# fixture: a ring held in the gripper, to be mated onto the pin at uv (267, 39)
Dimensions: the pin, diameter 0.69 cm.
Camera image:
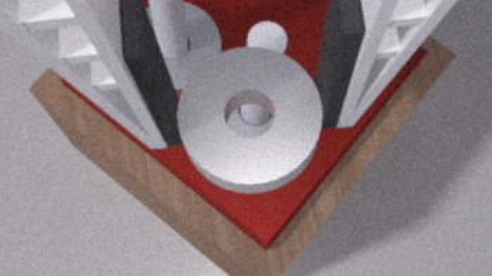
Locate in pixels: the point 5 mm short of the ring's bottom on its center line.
[250, 116]
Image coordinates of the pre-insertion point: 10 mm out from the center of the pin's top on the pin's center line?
[271, 14]
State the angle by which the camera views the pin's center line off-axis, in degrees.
24
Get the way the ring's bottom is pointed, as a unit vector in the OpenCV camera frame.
[0.01, 0.26, 0.96]
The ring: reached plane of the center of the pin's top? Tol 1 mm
no
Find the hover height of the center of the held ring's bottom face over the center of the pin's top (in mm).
3.8
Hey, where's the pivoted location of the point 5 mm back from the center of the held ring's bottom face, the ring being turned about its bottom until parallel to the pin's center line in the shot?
[252, 117]
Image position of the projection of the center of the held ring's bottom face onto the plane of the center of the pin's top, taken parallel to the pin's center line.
[249, 133]
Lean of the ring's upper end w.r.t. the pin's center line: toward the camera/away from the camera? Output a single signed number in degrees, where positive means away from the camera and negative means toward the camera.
1
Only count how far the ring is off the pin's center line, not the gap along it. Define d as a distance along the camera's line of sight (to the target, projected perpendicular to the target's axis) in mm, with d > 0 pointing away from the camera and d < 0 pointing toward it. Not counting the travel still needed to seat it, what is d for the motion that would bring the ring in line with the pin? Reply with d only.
17.1
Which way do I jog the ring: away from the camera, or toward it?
away
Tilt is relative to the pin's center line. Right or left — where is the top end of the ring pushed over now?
It is pushed over to the left.
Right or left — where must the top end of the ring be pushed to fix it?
It must be pushed to the right.
